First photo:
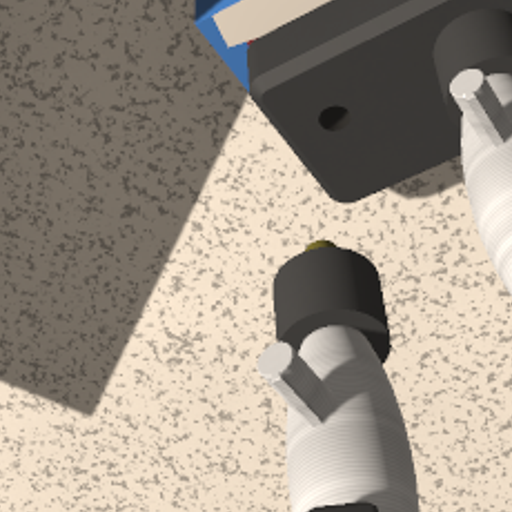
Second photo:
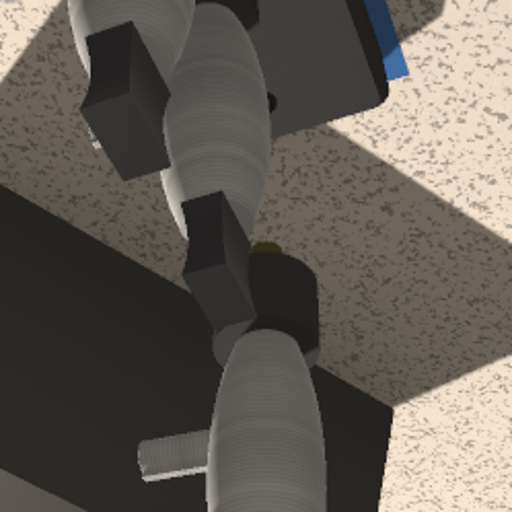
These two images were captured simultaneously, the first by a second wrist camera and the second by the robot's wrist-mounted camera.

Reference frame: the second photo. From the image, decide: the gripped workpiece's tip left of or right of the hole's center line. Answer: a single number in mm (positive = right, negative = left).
-1.1
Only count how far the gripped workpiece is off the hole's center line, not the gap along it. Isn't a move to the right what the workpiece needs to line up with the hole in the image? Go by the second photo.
Yes
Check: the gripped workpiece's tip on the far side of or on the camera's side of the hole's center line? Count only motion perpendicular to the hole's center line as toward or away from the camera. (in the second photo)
Far side
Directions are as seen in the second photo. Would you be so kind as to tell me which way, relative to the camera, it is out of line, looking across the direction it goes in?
Away from the camera
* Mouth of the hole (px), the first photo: (334, 118)
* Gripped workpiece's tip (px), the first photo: (321, 251)
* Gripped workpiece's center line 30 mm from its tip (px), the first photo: (348, 458)
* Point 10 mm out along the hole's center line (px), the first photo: (342, 169)
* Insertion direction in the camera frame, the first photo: [-0.04, -0.70, 0.72]
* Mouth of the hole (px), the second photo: (261, 103)
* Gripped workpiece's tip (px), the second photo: (266, 251)
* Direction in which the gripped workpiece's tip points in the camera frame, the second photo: [0.06, -0.71, 0.70]
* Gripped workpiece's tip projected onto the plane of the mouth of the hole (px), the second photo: (255, 124)
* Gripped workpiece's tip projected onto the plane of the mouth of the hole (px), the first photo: (305, 119)
